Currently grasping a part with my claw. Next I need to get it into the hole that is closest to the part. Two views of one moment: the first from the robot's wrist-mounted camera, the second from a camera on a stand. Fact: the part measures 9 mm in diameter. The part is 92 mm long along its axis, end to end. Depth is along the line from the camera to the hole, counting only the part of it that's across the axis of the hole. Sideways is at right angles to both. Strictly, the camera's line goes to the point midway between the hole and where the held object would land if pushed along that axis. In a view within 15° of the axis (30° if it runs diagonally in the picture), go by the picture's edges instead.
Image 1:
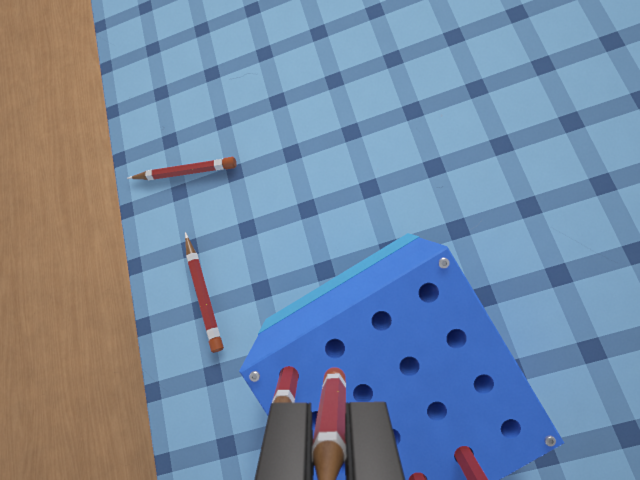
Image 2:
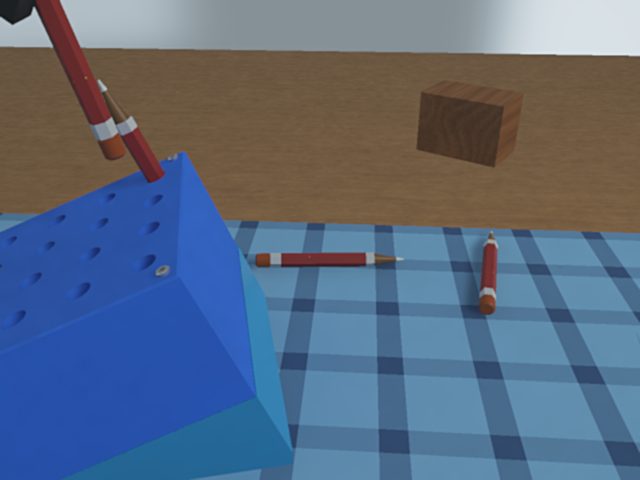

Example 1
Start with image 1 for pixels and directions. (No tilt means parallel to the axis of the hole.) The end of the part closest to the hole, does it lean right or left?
It leans right.

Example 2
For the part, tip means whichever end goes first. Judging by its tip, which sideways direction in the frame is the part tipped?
Right

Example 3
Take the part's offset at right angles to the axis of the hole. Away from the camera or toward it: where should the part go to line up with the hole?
Toward it

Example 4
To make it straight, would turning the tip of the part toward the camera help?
Yes

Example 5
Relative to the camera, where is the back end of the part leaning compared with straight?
Toward the camera

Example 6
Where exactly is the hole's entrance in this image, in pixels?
x=334, y=348

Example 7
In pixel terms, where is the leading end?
x=334, y=377

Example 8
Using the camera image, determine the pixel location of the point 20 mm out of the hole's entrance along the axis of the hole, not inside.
x=336, y=364

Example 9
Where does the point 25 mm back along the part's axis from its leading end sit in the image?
x=333, y=396

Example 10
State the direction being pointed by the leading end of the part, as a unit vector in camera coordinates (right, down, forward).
[0.06, 0.06, 1.00]

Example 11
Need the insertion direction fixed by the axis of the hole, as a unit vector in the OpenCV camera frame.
[0.01, -0.07, 1.00]

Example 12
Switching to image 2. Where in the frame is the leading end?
x=116, y=156

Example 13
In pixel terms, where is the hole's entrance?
x=152, y=200

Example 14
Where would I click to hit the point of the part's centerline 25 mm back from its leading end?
x=90, y=98

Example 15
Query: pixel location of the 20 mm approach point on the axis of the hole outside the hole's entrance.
x=127, y=160

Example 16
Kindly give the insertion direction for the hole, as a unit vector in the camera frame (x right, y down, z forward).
[0.35, 0.78, 0.52]

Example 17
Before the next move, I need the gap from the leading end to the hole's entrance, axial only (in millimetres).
22.5

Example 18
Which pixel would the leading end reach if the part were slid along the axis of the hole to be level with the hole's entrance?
x=144, y=201

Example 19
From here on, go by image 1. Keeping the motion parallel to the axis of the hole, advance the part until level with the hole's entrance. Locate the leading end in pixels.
x=333, y=358
